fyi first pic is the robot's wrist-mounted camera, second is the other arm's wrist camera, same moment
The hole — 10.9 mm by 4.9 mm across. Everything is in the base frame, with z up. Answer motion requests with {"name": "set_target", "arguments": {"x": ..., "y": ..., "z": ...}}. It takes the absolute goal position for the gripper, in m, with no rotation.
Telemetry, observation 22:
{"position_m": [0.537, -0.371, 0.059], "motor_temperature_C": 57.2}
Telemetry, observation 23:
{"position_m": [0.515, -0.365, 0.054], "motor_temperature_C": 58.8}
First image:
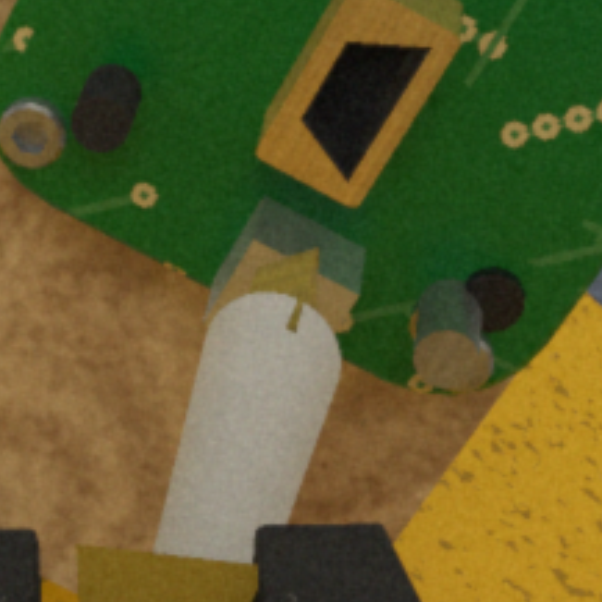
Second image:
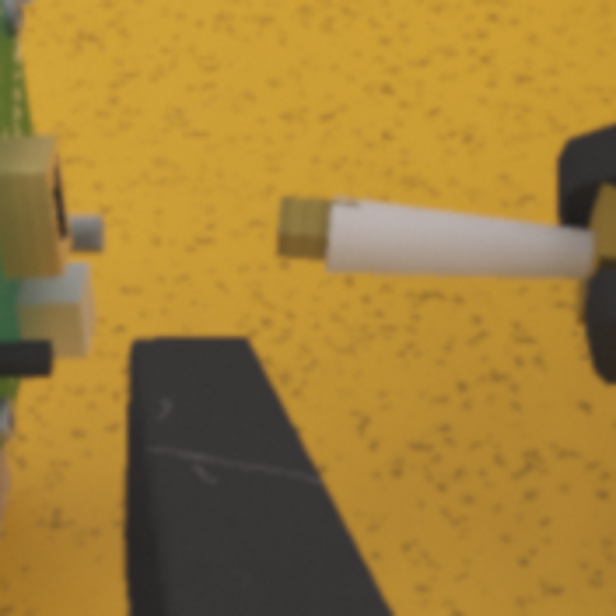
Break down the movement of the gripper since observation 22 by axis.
[-0.022, 0.006, -0.005]
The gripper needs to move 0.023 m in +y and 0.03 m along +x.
{"name": "set_target", "arguments": {"x": 0.545, "y": -0.342, "z": 0.054}}
